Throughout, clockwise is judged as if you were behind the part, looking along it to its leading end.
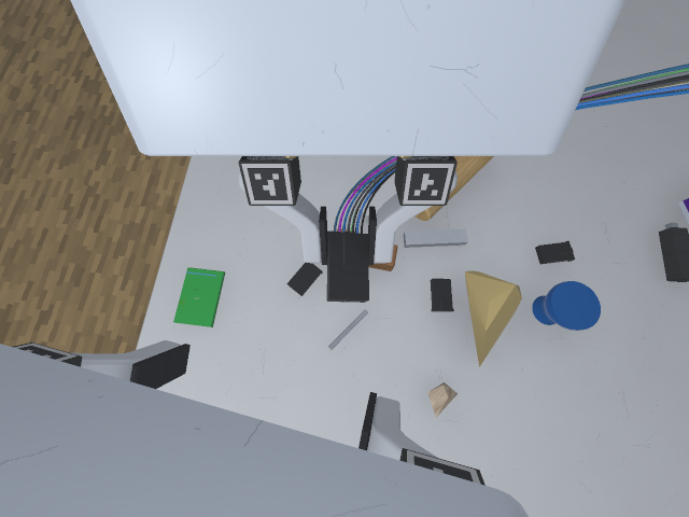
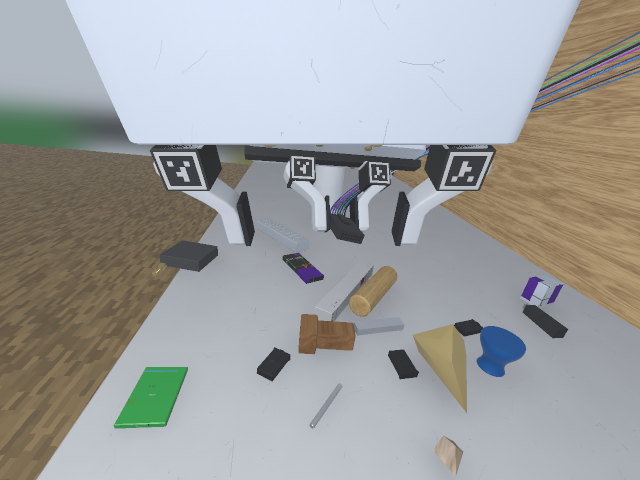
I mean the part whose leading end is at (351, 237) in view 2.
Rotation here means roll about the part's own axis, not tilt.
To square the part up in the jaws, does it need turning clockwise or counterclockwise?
Clockwise
